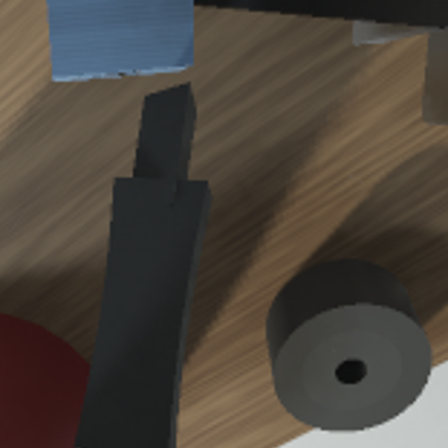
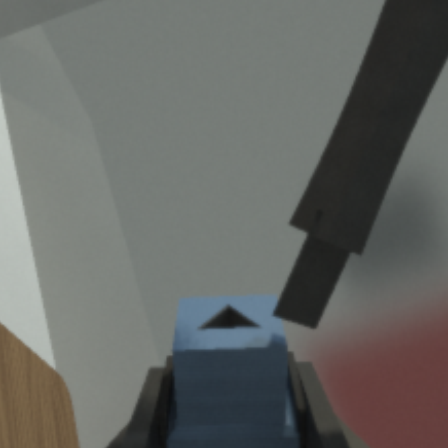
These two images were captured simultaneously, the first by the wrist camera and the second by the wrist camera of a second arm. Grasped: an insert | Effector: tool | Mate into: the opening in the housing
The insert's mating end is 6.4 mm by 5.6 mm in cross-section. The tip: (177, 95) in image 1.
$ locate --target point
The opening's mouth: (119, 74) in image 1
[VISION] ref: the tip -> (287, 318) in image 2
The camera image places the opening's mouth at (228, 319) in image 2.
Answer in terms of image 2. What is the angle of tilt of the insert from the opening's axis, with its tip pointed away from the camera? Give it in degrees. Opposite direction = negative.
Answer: -15
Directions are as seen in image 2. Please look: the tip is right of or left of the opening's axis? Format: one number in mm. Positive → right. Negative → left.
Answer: 7.6
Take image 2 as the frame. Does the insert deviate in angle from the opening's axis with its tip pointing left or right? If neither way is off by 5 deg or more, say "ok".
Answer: left
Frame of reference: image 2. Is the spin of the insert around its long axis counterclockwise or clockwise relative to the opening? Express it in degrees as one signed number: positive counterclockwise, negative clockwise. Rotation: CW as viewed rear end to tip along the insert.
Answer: 16
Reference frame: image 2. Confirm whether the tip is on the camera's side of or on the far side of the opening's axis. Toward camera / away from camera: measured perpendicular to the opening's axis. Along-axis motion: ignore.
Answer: camera's side
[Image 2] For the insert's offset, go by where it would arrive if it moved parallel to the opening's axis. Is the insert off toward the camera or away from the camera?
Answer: toward the camera
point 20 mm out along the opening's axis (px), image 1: (127, 246)
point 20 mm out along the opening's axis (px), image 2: (223, 171)
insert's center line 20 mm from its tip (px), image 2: (356, 163)
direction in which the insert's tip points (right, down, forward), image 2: [-0.38, 0.91, 0.19]
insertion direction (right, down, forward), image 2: [0.04, 0.90, 0.43]
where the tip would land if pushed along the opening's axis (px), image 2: (287, 338)
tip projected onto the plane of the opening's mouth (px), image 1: (176, 66)
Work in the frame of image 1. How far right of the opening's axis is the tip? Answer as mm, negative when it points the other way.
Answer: 6.4
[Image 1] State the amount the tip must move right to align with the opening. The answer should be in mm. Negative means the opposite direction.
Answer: -6.4
